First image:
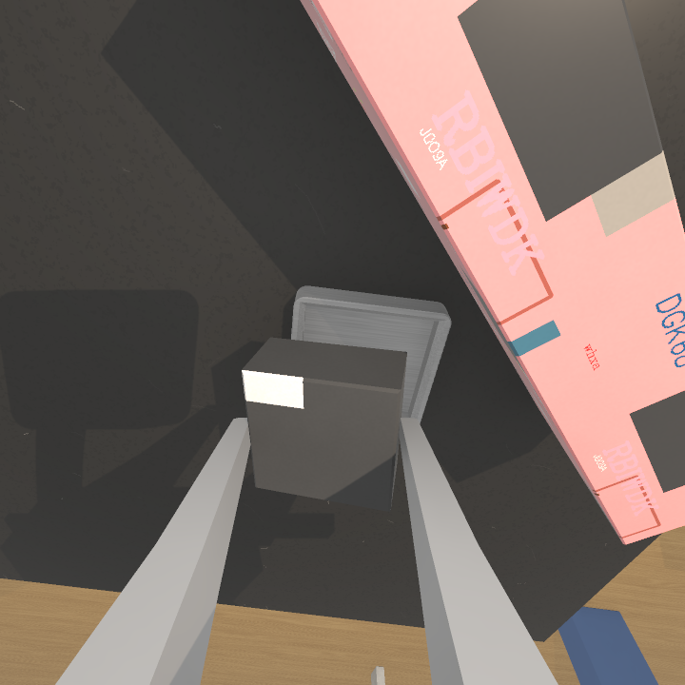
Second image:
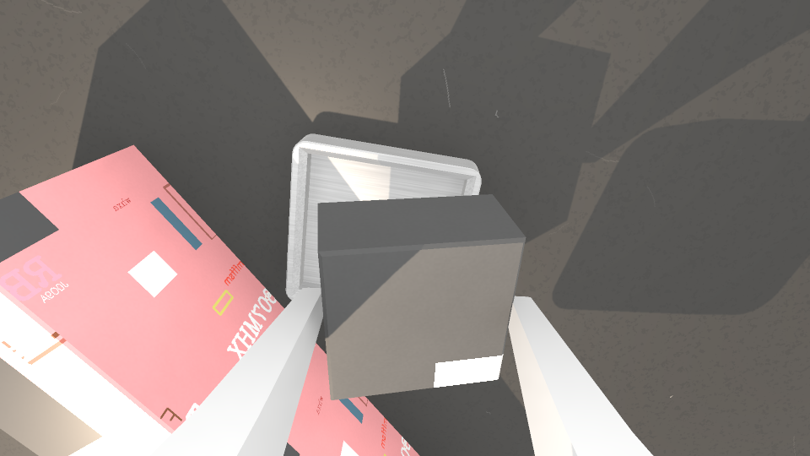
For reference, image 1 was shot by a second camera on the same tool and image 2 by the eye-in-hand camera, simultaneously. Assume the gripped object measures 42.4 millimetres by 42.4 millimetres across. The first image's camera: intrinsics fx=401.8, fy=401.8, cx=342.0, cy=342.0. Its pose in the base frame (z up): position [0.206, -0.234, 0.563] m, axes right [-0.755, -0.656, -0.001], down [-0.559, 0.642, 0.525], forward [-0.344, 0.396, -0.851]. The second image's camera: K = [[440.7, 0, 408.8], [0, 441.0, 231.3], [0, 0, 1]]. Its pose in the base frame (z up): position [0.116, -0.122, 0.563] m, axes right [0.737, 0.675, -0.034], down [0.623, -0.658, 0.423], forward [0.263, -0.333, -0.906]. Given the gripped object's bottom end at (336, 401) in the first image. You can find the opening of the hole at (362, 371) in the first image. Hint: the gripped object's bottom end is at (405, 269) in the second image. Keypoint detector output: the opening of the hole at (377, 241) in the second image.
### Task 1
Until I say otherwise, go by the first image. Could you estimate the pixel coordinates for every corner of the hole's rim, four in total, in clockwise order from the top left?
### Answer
(305, 308), (440, 324), (410, 424), (295, 412)
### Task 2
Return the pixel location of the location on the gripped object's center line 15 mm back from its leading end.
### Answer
(325, 429)
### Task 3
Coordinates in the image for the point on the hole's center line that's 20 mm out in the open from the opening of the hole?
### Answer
(365, 408)
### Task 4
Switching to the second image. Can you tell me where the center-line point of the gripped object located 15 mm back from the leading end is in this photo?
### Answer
(415, 305)
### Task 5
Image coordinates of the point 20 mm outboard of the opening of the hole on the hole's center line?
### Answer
(369, 275)
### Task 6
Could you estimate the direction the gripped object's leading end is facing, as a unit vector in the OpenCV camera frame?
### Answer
[-0.18, -0.50, 0.85]
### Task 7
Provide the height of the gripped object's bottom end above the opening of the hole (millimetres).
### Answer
16.4
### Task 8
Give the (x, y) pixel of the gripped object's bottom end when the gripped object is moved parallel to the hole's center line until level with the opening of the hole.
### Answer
(407, 241)
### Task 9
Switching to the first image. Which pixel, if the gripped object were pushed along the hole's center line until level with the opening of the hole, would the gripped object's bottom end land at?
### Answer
(337, 371)
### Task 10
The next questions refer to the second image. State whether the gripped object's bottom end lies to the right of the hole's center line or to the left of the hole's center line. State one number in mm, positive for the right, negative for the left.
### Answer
+9.0
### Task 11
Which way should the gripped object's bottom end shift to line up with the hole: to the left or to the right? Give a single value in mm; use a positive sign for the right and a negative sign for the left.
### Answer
-9.0
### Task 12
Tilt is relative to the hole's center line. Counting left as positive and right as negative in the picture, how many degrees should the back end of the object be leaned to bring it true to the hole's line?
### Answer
13°
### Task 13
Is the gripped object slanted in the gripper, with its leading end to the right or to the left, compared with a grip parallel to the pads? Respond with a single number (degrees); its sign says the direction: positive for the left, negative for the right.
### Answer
+12
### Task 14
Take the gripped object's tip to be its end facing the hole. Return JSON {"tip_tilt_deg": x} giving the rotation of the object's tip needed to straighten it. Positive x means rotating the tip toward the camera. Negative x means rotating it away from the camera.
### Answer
{"tip_tilt_deg": -4}
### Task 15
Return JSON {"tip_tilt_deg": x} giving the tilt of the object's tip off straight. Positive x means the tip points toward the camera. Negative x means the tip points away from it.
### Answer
{"tip_tilt_deg": 4}
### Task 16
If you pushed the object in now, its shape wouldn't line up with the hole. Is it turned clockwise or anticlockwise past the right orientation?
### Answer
It's turned anticlockwise past it.
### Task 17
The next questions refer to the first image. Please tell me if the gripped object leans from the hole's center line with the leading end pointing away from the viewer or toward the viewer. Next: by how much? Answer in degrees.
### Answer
6 degrees away
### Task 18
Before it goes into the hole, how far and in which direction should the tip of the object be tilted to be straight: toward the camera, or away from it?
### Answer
6° toward the camera
